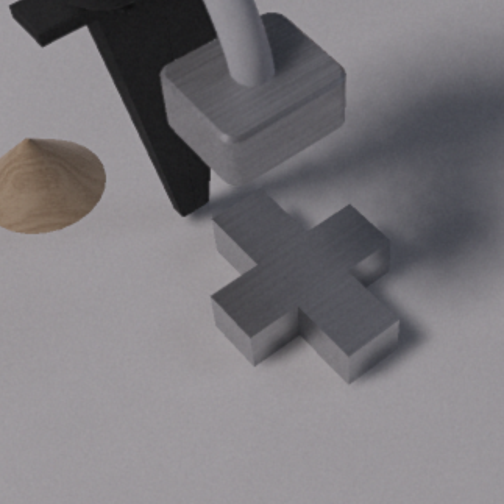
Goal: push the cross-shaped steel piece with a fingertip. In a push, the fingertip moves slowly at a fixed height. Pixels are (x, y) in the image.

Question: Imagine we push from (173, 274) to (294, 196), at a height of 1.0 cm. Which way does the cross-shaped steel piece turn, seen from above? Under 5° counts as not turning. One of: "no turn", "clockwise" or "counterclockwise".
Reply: clockwise

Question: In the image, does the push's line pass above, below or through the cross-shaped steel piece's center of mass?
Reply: Above it

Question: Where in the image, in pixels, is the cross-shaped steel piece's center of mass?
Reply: (303, 283)

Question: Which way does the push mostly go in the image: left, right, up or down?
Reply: right
